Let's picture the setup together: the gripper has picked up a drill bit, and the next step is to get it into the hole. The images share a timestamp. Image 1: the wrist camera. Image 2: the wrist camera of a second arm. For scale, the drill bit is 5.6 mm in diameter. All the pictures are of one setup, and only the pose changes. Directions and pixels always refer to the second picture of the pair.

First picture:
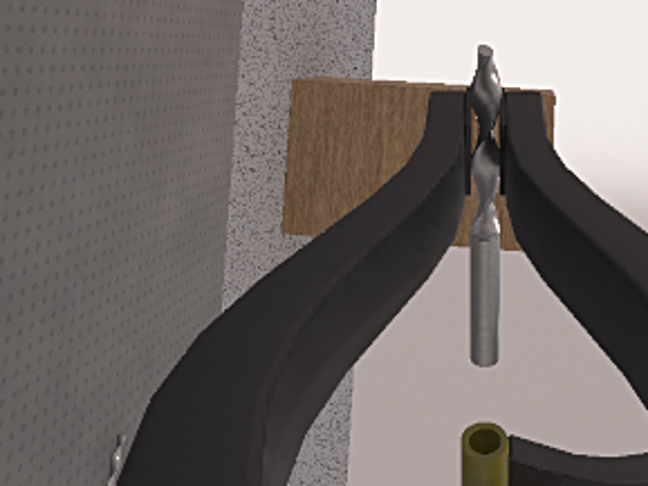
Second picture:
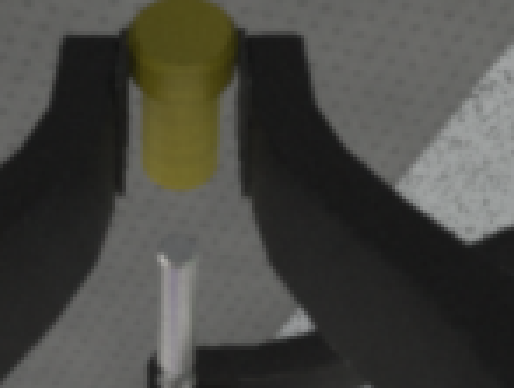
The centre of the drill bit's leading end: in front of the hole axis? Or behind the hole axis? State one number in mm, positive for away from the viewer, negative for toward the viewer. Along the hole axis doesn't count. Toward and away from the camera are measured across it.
0.0
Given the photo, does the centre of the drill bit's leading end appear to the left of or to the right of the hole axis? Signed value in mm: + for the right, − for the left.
0.0
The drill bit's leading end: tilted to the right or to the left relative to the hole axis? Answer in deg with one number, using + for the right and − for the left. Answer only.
0
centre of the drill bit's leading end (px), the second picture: (178,249)
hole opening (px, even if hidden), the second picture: (180,158)

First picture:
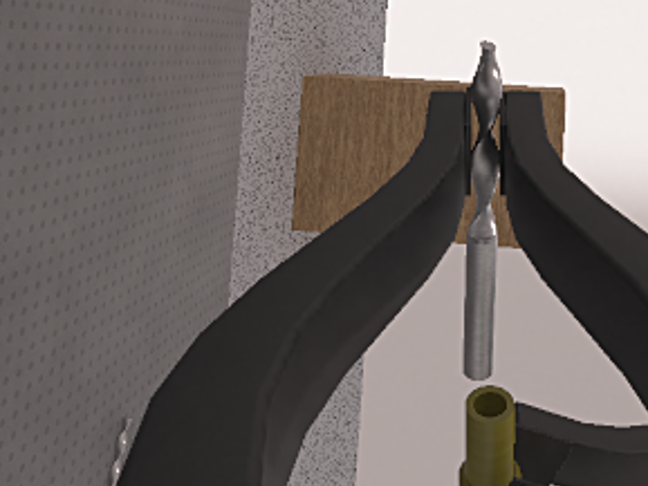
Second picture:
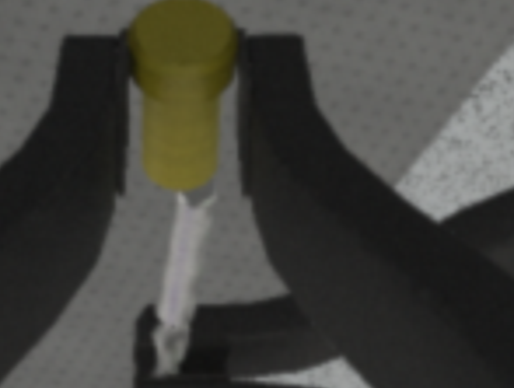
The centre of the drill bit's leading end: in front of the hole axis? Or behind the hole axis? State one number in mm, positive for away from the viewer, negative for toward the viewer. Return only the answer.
2.5
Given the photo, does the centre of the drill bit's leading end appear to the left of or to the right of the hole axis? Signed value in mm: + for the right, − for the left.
2.2
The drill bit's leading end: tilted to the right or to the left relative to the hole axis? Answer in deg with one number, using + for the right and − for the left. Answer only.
5
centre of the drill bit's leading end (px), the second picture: (196,188)
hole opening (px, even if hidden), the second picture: (180,158)

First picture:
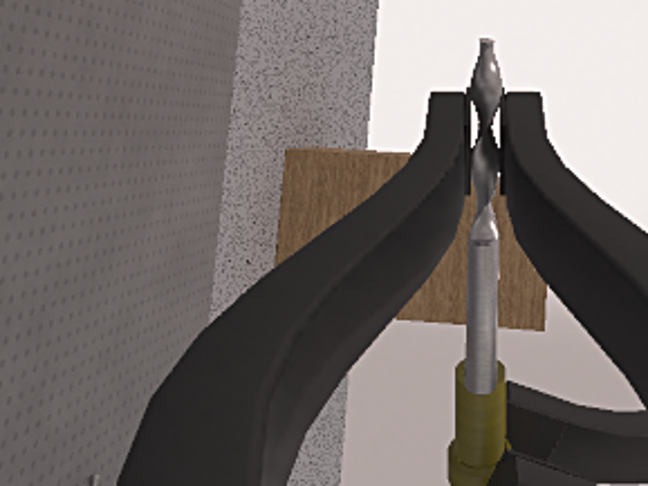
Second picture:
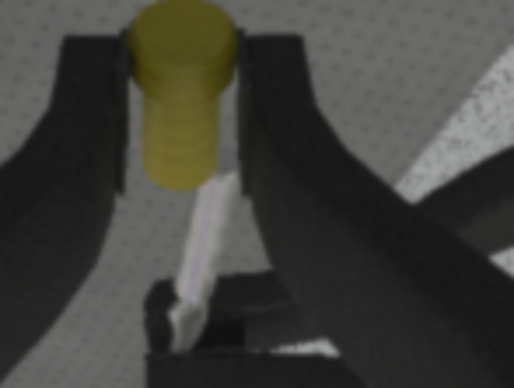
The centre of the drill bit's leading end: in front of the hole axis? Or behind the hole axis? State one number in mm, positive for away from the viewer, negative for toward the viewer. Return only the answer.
0.4
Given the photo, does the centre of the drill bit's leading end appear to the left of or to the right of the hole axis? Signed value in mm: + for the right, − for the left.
5.2
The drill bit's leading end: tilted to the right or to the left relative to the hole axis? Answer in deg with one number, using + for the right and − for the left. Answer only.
6
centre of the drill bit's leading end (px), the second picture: (221,159)
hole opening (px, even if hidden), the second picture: (180,158)

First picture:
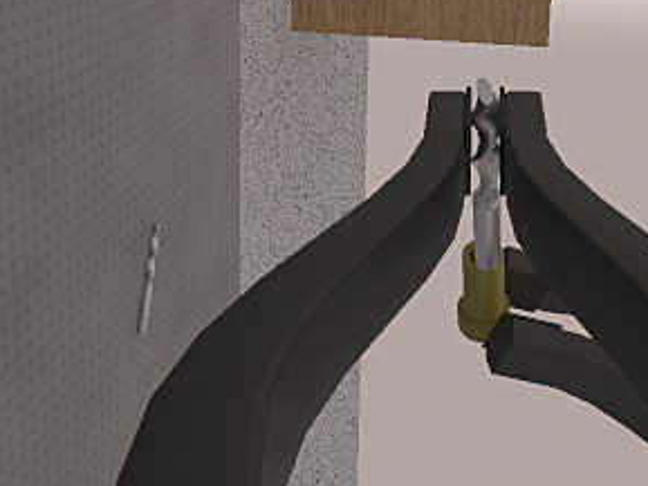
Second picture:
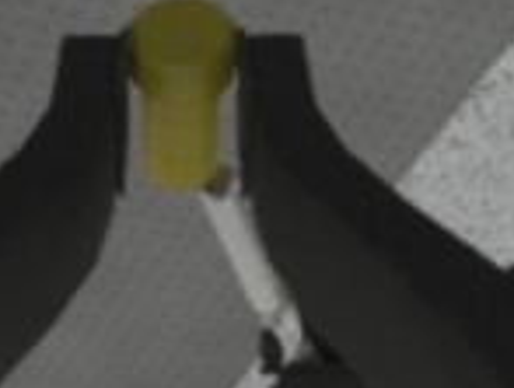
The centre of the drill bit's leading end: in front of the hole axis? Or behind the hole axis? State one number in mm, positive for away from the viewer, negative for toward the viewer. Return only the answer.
-0.6
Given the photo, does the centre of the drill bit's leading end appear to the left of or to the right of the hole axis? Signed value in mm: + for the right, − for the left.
4.6
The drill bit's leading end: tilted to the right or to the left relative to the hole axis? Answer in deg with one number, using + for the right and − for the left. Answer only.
-17
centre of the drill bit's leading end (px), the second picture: (216,180)
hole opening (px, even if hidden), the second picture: (180,158)

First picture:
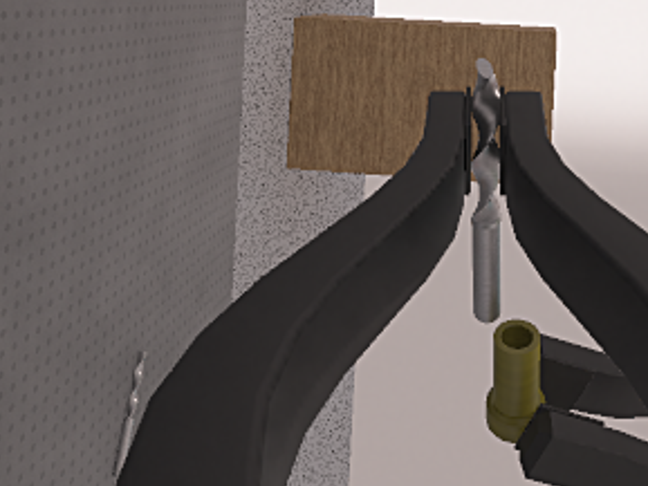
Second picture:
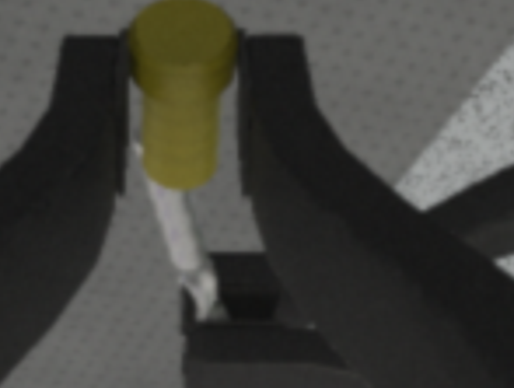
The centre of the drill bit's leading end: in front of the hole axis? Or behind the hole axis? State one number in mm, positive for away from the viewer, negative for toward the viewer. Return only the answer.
6.0
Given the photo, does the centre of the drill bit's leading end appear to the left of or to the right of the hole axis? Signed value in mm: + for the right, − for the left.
-3.7
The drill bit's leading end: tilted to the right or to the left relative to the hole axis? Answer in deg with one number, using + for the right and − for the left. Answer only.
-11
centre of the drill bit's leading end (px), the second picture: (151,134)
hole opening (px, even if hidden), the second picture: (180,158)
